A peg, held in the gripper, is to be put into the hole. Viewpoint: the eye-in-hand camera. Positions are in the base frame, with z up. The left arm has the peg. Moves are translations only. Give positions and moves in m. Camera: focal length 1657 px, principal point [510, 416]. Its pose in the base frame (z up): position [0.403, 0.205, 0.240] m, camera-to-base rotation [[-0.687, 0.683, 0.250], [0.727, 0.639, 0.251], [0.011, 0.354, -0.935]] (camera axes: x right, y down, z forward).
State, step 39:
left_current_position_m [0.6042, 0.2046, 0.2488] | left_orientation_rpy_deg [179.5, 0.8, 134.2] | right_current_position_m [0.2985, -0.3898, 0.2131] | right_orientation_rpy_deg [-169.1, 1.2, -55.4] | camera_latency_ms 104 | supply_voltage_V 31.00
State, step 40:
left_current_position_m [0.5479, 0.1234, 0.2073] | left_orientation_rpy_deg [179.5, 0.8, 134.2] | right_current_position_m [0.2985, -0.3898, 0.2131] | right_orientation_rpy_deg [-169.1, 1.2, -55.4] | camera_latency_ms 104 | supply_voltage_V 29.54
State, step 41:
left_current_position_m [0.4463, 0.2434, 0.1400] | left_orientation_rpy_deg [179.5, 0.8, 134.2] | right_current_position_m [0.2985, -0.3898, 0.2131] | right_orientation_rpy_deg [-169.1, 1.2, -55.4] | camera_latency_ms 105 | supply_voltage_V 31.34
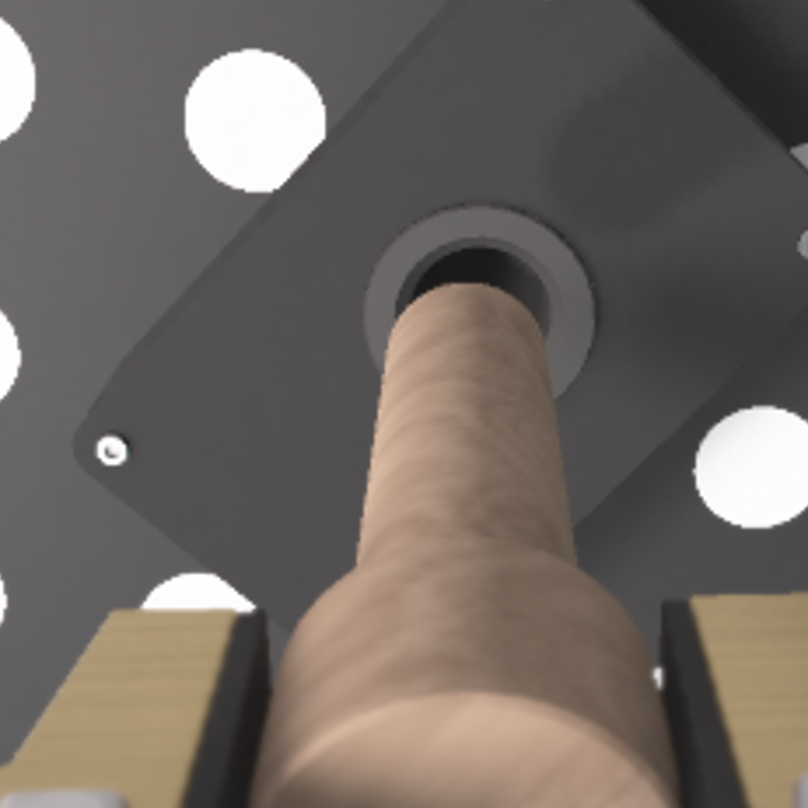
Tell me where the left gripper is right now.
[0.4463, 0.2434, 0.1400]
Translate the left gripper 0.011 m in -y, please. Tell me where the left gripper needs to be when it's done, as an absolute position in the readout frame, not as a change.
[0.4463, 0.2324, 0.1400]
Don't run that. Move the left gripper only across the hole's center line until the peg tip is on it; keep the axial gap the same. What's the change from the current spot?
[0.0034, 0.0050, 0.0000]
